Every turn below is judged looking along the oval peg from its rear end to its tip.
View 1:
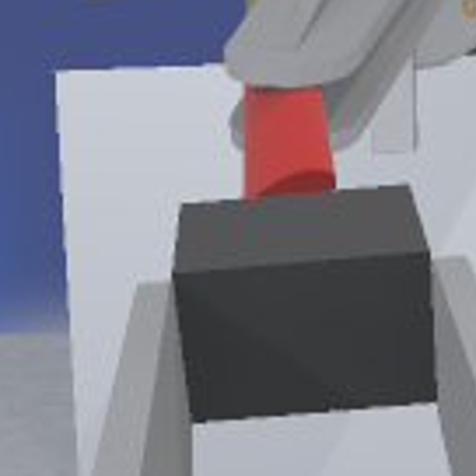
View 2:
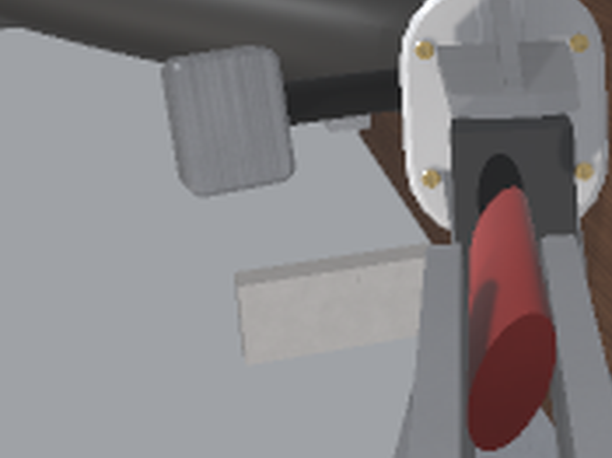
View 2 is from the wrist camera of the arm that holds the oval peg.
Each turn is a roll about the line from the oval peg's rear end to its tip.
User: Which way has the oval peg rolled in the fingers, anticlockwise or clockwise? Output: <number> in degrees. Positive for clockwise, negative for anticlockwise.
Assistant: 28
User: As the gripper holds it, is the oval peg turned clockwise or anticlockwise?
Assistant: Clockwise
